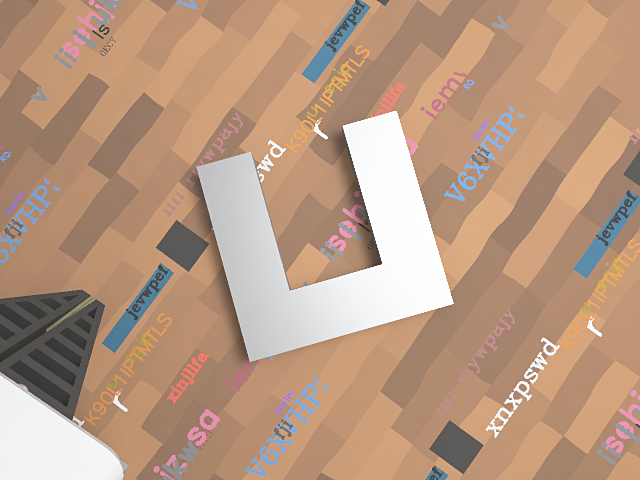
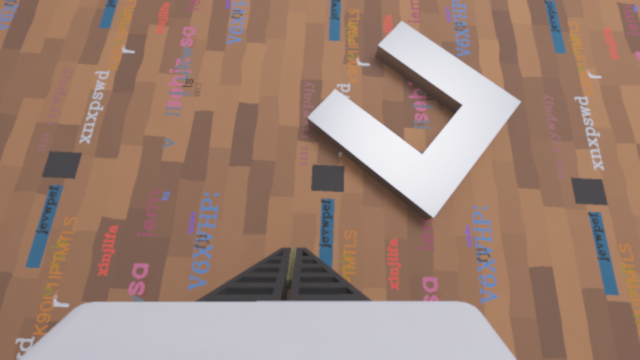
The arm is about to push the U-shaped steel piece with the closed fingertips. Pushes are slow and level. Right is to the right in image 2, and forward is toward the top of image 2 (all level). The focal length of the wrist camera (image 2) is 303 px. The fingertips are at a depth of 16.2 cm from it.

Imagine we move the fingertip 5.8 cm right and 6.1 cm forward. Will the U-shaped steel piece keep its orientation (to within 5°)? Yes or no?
Yes

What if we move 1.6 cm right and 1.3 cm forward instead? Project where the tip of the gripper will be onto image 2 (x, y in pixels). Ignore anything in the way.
(324, 226)

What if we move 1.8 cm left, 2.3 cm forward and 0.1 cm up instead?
(262, 208)
